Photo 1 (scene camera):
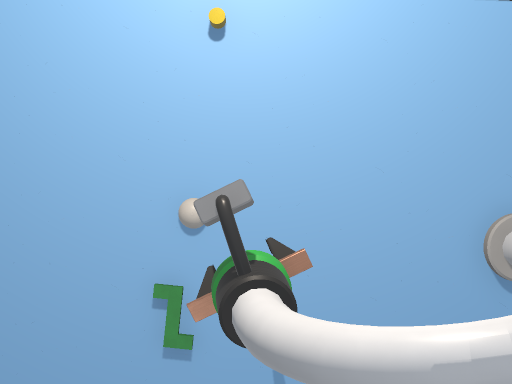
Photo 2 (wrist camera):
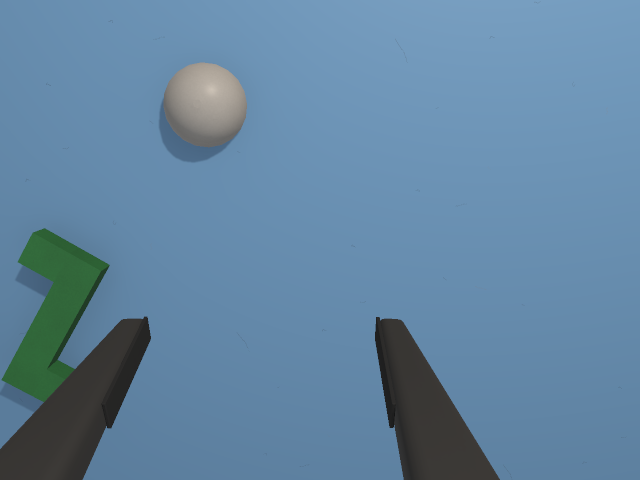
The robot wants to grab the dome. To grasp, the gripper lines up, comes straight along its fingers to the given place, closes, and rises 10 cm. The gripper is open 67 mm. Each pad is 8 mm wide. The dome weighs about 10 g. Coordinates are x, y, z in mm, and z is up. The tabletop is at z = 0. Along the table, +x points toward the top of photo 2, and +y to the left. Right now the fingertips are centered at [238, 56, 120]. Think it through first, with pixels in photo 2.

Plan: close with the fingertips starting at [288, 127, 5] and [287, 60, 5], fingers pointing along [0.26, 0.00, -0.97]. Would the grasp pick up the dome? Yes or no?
Open fingertips: [136, 145] and [273, 146]
Their height above the table: 5 mm
Way in: clear.
The fingers overlap it by 5 mm from their tips.
They meet a corner or a slope.
That's too steep for friction to hold.
Answer: No
